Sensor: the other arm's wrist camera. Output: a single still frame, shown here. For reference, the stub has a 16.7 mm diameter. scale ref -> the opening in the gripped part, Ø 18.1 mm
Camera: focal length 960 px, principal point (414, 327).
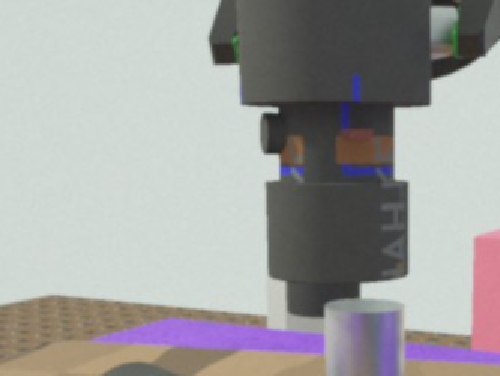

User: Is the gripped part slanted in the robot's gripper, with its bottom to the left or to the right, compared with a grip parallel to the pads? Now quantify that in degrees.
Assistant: Left, 1.1°

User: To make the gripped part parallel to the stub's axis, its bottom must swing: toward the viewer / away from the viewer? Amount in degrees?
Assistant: Away, 1.0°

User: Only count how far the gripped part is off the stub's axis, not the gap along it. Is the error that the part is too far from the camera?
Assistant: No

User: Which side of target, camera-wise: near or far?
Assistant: Near.

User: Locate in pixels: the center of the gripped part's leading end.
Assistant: (338, 274)

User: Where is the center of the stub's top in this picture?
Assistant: (365, 305)

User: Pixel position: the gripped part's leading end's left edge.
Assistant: (268, 275)

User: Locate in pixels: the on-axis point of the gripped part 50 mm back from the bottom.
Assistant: (335, 19)

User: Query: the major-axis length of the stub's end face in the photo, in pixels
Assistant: 80 px

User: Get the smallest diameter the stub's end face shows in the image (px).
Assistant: 14 px

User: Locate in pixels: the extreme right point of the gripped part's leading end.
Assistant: (408, 274)

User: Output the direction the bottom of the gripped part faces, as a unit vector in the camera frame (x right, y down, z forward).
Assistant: [0.00, 0.98, 0.18]

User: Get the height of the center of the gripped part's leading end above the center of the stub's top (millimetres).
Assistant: 7 mm

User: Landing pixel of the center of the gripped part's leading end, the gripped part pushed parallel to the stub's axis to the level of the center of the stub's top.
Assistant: (339, 308)

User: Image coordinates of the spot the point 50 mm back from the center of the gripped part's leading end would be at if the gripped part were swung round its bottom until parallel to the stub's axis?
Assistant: (337, 18)
